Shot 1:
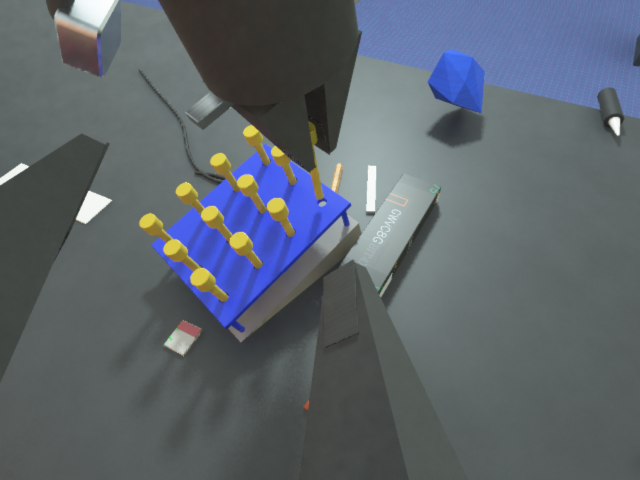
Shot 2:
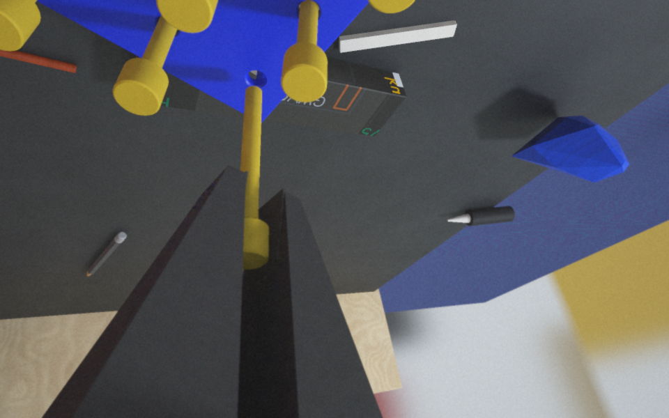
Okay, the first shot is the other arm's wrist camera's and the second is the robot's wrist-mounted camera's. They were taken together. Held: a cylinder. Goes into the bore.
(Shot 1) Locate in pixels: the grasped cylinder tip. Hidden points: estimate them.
(319, 196)
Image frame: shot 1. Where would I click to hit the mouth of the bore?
(321, 202)
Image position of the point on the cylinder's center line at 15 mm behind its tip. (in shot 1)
(316, 184)
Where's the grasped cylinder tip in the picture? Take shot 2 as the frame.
(253, 92)
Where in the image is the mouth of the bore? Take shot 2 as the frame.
(255, 79)
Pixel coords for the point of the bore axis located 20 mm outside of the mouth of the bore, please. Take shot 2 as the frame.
(249, 114)
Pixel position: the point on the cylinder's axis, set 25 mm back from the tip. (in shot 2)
(251, 142)
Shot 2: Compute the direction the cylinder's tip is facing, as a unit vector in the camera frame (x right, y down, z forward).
[-0.07, -0.85, 0.52]
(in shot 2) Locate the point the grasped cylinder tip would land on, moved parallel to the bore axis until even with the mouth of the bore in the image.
(256, 79)
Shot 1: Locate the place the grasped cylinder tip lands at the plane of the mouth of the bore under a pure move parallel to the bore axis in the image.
(321, 202)
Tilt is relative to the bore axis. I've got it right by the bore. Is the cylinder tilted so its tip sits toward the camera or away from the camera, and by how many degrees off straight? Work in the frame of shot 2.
Tip toward the camera, 2.7°
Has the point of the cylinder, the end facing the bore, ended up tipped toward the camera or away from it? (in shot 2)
Toward the camera
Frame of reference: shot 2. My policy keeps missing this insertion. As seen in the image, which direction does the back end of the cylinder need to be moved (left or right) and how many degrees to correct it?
Left, 4.9 degrees
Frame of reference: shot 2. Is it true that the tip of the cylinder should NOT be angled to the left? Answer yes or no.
yes
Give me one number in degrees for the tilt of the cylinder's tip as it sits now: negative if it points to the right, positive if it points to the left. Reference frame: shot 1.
+5.2°
